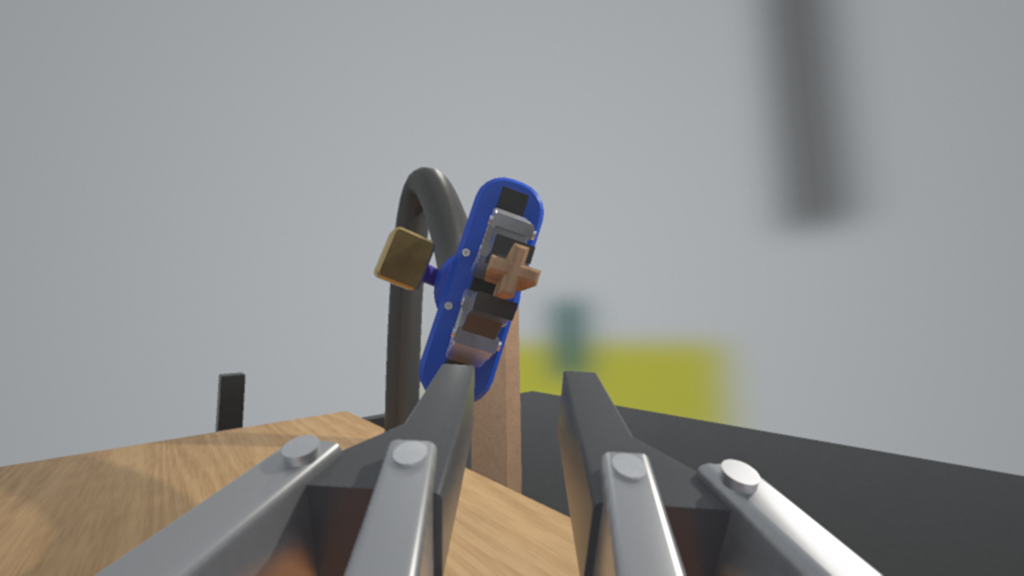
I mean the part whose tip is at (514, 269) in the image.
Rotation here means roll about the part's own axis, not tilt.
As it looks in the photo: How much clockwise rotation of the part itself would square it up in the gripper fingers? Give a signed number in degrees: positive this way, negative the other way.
0
